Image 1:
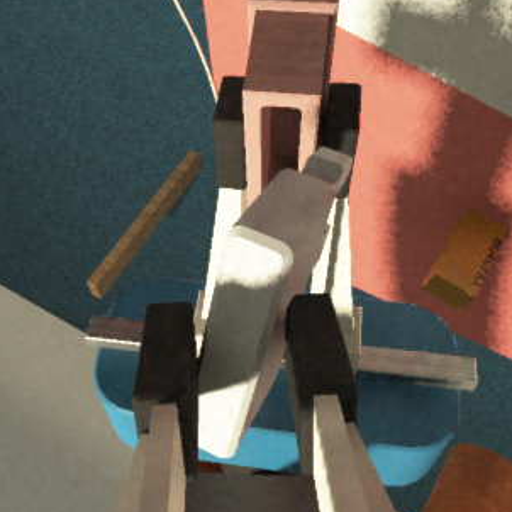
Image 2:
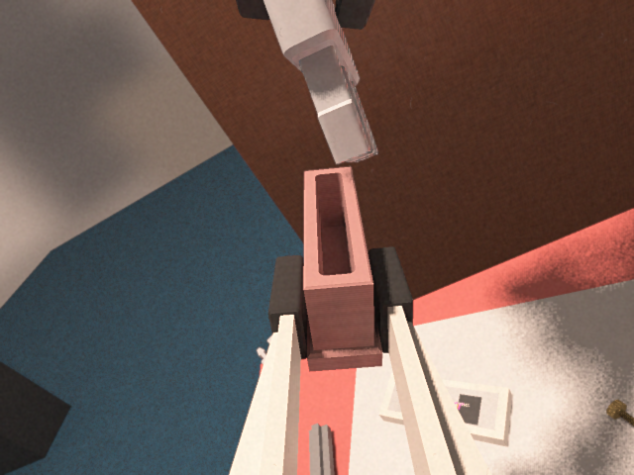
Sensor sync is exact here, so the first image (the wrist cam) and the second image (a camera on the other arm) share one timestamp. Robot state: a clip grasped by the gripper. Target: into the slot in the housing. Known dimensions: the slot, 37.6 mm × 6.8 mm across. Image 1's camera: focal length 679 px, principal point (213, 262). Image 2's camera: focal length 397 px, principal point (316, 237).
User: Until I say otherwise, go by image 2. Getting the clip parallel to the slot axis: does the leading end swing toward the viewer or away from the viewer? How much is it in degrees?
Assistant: Away, 30°
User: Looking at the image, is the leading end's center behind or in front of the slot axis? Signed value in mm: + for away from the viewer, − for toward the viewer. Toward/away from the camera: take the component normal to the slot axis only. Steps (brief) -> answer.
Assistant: Image 2: leading end at (361, 157), slot at (332, 215)
Image 1: leading end at (311, 234), slot at (279, 172)
Let g be the gap along the axis, d the offset away from image 2's camera, and s the offset to the right in image 2
s ≈ 6.8 mm
In image 2 it looks 11.0 mm out along the axis: 0.82 g + 0.57 d - 0.03 s = 11.0
In image 1 it looks 10.1 mm out along the axis: 0.83 g - 0.56 d = 10.1
Solving: g = 12.9 mm, d = 1.1 mm
=> 1.1
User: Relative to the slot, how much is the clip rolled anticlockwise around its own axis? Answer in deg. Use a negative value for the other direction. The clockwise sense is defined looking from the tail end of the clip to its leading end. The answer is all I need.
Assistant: -6
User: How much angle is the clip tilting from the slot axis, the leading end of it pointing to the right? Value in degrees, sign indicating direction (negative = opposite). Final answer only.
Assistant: 17
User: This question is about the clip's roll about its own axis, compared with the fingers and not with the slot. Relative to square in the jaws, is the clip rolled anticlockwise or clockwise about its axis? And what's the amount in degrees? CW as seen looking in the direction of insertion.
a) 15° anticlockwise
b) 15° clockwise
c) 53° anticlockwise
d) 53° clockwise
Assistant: b
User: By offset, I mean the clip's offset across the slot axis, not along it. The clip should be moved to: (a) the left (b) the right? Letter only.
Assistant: a
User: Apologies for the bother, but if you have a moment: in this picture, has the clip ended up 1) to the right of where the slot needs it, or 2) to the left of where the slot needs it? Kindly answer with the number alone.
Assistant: 1
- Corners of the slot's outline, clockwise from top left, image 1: (259, 105), (302, 108), (294, 224), (261, 221)
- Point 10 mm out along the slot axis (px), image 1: (273, 218)
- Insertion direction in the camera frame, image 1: [0.14, -0.89, 0.44]
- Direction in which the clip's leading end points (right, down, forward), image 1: [0.41, -0.49, 0.77]
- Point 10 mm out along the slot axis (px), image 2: (328, 175)
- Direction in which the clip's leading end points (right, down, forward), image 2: [0.35, 0.93, 0.11]
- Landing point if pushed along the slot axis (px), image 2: (362, 210)
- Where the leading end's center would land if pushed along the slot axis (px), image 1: (316, 173)
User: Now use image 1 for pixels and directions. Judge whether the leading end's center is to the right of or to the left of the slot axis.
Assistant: Right
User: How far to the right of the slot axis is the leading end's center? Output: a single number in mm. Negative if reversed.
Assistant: 6.9
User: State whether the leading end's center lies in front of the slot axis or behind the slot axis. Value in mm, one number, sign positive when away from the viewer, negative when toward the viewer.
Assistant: -0.9
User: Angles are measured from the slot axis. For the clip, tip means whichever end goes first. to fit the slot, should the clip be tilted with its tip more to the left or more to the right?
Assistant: left
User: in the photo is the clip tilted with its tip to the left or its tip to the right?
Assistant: right
